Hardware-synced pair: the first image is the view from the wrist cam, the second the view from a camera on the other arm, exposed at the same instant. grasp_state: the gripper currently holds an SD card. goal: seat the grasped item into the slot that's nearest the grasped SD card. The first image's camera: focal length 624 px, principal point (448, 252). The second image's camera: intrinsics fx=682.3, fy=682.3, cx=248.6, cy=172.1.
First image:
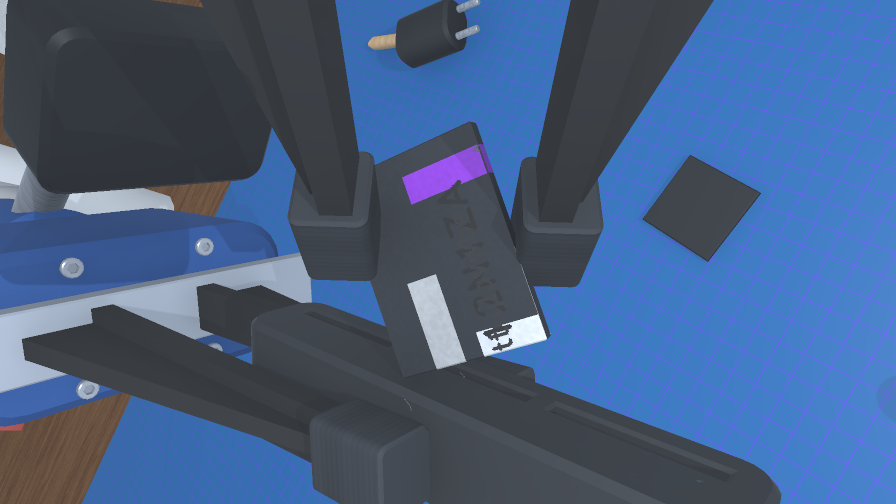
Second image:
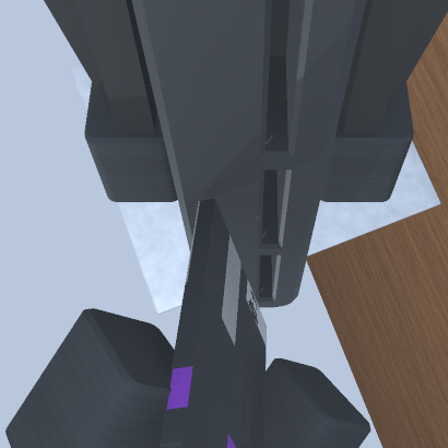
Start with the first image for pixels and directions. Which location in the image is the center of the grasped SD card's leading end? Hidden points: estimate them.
(474, 358)
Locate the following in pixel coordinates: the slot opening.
(465, 371)
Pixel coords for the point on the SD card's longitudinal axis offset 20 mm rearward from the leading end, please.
(429, 230)
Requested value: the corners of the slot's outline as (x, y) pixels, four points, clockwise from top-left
(404, 352), (414, 348), (534, 394), (524, 399)
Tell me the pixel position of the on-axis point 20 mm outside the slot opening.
(471, 250)
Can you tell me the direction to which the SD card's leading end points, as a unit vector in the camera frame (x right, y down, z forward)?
[0.33, 0.94, -0.03]
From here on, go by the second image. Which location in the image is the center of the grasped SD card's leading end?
(235, 267)
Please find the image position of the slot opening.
(272, 214)
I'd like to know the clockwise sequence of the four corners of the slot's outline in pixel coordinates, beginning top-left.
(264, 172), (286, 172), (278, 247), (261, 247)
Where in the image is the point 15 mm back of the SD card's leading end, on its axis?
(227, 363)
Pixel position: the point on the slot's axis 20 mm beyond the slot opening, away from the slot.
(275, 376)
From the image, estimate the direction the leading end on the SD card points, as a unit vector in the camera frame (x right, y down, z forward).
[0.04, -0.61, 0.79]
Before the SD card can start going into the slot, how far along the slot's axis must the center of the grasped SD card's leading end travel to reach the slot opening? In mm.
5 mm
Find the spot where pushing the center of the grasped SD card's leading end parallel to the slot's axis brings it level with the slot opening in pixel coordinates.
(235, 229)
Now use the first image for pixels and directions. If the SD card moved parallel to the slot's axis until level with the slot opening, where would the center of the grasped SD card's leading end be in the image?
(472, 392)
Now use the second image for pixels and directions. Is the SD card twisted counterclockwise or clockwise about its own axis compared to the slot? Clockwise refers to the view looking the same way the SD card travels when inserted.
counterclockwise
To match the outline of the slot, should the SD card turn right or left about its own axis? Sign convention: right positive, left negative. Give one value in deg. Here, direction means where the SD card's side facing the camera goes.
16.5
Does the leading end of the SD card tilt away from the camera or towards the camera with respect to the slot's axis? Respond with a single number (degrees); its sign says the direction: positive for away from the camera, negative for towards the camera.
26.5
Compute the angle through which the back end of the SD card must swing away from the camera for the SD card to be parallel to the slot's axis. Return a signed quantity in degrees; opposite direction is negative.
26.5
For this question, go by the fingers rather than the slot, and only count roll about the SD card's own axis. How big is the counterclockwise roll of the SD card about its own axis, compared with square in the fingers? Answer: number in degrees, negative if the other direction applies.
-26.5
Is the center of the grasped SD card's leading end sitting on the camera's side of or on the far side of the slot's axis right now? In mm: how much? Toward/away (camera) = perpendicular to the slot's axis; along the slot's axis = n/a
5 mm to the far side
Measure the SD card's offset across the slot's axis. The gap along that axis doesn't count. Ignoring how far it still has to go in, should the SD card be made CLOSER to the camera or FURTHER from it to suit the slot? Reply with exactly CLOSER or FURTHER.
CLOSER
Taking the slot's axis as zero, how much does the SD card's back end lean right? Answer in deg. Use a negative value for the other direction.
-2.4
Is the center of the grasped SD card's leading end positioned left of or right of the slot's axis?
left
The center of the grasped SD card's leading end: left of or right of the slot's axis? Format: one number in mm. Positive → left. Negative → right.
5
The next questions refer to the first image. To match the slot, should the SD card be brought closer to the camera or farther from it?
Farther
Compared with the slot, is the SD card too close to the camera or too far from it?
Too close
